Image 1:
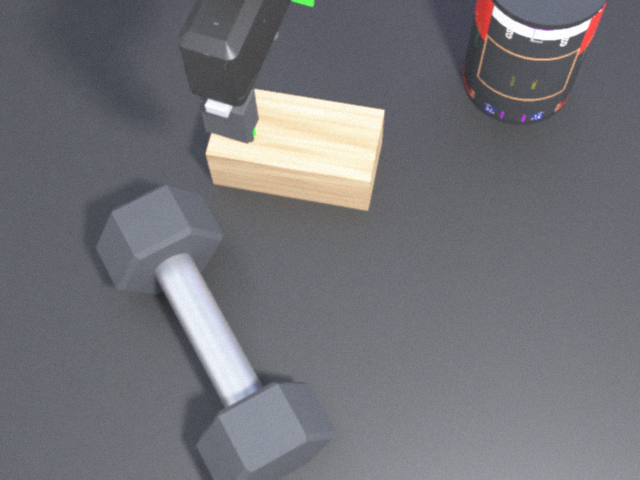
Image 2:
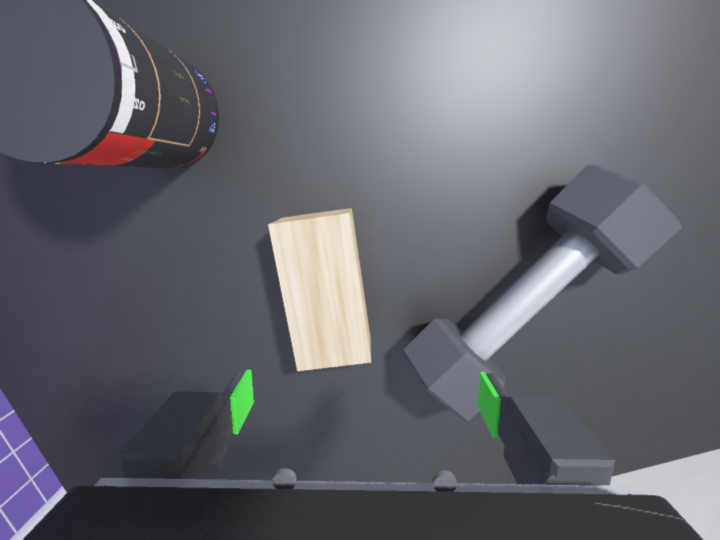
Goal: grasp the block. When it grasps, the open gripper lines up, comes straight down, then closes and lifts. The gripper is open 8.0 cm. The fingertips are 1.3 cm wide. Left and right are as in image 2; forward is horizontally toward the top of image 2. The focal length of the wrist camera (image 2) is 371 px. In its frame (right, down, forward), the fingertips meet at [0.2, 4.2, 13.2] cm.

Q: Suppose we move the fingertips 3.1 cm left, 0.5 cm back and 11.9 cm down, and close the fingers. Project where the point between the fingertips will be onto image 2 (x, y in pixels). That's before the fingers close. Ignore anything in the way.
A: [319, 296]

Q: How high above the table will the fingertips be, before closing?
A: 3.6 cm

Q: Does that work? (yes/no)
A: yes

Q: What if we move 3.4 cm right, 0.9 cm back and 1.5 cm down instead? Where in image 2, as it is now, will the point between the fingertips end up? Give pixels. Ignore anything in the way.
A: [450, 389]

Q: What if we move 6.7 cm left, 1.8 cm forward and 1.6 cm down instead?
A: [191, 322]

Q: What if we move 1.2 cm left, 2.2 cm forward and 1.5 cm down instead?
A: [333, 313]

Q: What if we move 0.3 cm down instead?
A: [364, 383]
